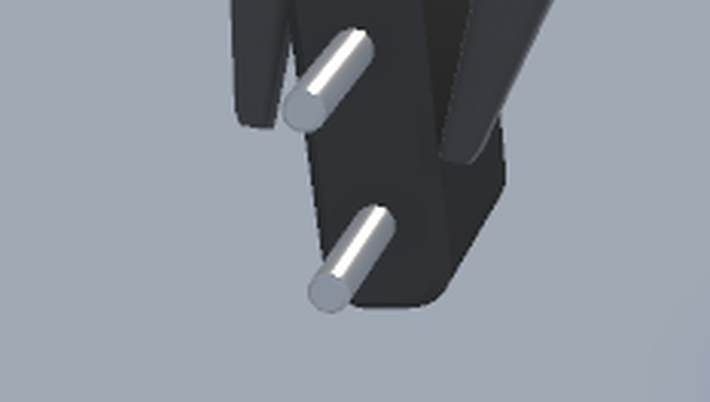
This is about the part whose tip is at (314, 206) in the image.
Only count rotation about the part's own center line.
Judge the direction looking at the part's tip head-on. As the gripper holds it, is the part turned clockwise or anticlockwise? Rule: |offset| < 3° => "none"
Anticlockwise
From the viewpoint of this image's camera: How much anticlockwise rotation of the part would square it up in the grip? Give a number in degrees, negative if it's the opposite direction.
-15
